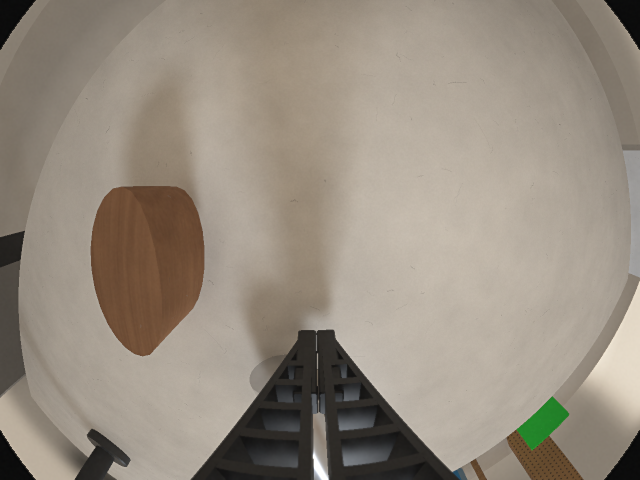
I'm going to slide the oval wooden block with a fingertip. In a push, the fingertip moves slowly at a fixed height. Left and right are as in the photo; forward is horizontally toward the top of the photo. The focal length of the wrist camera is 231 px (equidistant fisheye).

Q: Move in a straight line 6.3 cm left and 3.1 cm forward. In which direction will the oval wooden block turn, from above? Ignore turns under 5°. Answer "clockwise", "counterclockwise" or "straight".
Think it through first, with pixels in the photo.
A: The push goes from (316, 340) to (179, 274).
In the photo, it goes mostly left.
The center of mass is at (148, 268). Projected to the push's height, it's at (160, 262).
The push's line passes through the center of mass.
Pushing left, through the center of mass, slides it with almost no turn.
Answer: straight
